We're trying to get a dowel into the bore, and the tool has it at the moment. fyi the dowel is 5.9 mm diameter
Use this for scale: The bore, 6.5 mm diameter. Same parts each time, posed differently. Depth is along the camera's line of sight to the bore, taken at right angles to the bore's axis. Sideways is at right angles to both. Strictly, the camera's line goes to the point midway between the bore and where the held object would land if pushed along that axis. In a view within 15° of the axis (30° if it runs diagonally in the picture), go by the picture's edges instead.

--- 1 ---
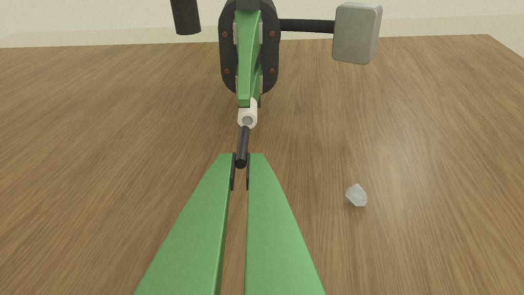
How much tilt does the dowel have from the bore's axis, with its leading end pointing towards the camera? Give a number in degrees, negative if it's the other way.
-2
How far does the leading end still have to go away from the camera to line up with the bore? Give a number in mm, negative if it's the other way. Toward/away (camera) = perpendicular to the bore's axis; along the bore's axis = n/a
-3.1
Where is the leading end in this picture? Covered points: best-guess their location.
[244, 130]
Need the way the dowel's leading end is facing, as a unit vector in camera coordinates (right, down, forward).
[0.02, -0.49, 0.87]

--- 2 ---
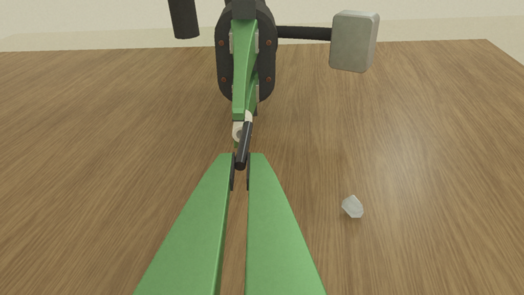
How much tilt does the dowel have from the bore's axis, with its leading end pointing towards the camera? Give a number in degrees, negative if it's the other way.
6
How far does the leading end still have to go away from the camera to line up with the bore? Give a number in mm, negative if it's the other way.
7.2
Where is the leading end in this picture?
[248, 125]
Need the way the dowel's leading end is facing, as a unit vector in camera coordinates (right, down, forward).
[0.08, -0.60, 0.79]

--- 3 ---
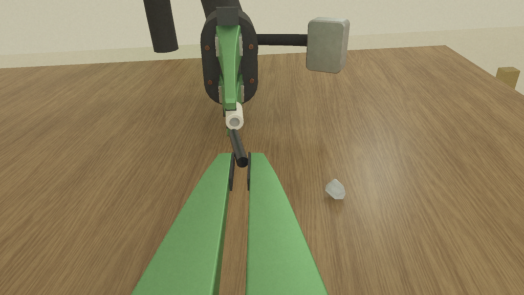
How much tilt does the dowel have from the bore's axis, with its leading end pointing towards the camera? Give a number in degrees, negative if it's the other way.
-4
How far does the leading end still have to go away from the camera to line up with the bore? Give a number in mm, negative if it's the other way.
4.3
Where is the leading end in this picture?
[233, 133]
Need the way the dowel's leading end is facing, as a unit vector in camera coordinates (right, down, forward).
[-0.19, -0.41, 0.89]

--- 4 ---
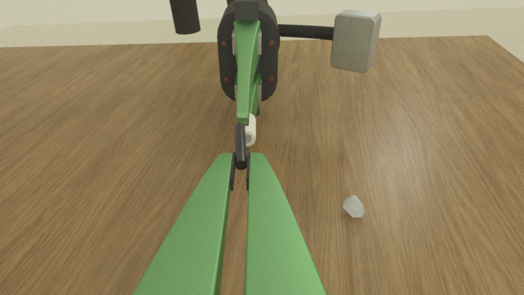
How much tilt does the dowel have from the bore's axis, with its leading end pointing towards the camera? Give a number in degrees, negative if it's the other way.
1
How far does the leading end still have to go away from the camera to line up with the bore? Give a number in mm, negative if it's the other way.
9.4
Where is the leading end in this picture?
[239, 127]
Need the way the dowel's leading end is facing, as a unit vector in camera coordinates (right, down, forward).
[-0.08, -0.56, 0.83]

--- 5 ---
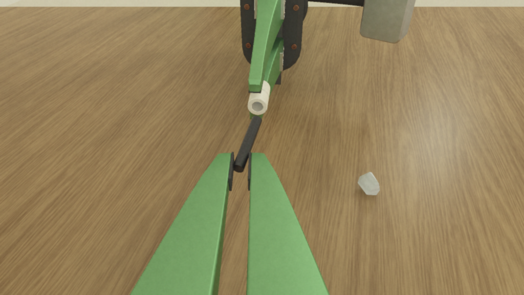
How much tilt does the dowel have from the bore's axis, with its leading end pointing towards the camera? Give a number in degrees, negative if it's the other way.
11
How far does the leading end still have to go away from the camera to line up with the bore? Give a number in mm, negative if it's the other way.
-2.2
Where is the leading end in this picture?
[257, 119]
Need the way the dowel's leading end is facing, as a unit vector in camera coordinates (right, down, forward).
[0.25, -0.72, 0.65]

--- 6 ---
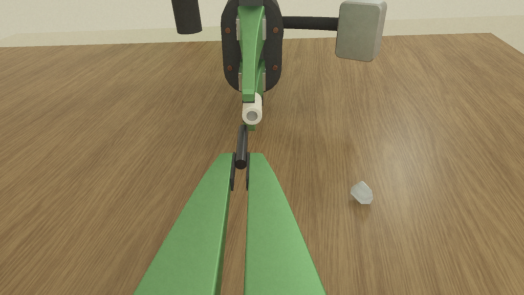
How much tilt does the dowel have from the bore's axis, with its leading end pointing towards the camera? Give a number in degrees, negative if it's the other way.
0
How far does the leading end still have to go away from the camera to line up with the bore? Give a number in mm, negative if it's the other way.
-6.5
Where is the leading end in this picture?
[243, 128]
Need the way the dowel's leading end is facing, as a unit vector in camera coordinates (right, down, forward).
[-0.01, -0.52, 0.86]

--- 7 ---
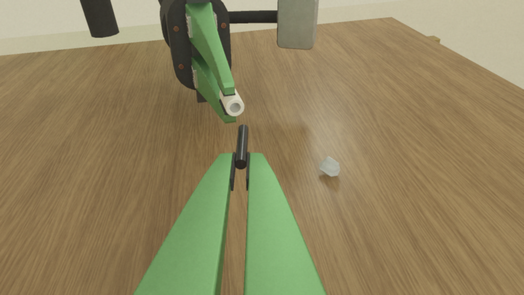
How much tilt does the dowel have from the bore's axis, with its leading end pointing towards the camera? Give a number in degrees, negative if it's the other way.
-6
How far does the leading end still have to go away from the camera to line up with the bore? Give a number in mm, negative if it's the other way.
-6.1
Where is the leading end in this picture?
[243, 128]
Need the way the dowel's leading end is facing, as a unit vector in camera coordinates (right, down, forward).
[-0.01, -0.52, 0.86]

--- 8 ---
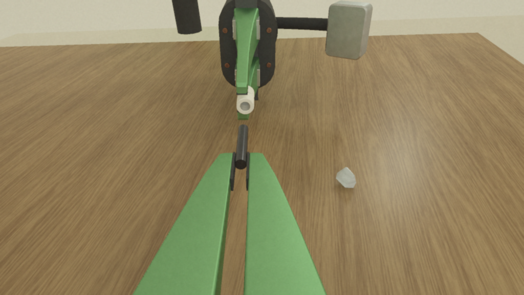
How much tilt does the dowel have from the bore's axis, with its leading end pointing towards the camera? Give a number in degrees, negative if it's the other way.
0
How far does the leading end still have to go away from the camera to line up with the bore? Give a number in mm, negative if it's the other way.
0.0
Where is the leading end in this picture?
[243, 128]
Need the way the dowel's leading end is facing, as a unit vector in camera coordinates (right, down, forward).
[-0.01, -0.52, 0.86]
